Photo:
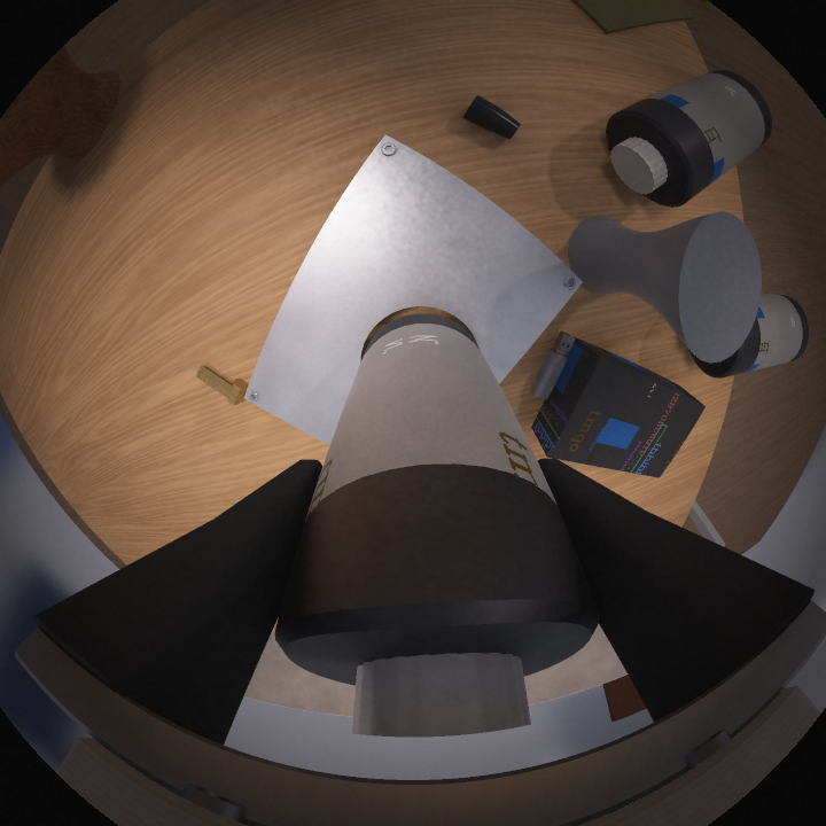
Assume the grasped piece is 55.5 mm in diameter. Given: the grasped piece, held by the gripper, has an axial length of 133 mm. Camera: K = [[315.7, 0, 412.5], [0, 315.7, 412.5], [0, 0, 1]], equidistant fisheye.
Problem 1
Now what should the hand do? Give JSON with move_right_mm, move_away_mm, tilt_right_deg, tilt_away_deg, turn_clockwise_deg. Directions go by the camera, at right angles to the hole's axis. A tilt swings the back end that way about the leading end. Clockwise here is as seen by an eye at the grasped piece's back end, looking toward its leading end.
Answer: {"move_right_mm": -0.7, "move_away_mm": 0.4, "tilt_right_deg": 0, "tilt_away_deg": 0, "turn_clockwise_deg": 0}
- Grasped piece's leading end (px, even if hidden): [422, 371]
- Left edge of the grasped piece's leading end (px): [367, 375]
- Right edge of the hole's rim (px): [480, 362]
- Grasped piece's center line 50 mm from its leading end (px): [426, 434]
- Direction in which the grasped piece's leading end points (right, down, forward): [0.00, -0.52, 0.85]
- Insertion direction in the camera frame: [0.00, -0.52, 0.85]
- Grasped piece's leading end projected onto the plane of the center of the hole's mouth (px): [422, 364]
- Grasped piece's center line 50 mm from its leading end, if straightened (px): [427, 434]
